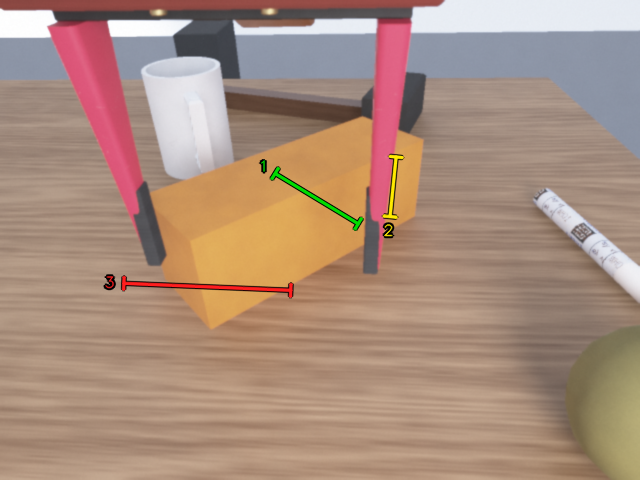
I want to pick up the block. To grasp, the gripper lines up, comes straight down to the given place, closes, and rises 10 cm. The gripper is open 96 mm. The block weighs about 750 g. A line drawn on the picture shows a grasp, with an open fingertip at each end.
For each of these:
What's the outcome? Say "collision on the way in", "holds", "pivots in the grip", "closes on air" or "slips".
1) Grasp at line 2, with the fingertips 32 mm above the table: slips
